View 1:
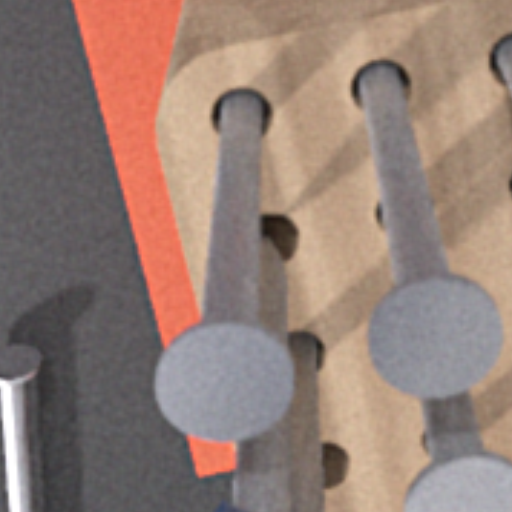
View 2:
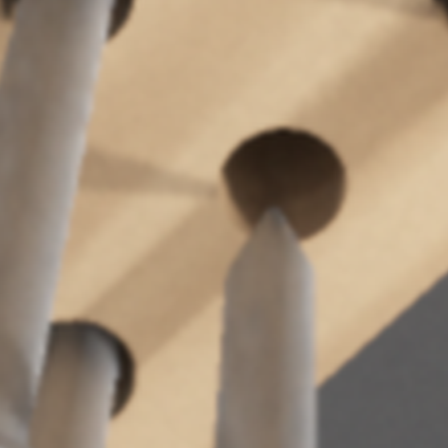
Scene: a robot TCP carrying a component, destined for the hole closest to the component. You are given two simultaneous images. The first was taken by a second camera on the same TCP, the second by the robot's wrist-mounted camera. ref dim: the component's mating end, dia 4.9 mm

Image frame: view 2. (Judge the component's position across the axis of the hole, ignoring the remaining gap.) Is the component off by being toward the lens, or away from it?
Away from the lens, 1.0 mm.
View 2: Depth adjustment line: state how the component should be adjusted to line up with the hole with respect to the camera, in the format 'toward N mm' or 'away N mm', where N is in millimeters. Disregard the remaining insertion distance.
toward 1.0 mm
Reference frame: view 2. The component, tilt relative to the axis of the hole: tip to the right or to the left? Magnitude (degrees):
0 degrees
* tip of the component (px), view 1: (266, 238)
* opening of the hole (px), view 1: (270, 239)
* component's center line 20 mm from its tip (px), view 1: (264, 338)
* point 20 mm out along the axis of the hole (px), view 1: (269, 338)
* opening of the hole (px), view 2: (282, 186)
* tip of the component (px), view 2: (273, 212)
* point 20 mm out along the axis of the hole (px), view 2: (276, 387)
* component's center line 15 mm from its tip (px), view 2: (267, 363)
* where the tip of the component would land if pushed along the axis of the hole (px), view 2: (273, 201)
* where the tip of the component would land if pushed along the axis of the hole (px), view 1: (266, 232)
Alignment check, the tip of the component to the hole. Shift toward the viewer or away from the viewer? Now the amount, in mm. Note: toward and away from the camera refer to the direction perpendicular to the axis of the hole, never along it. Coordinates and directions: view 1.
0.9 mm away
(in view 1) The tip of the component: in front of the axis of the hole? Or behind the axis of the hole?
in front
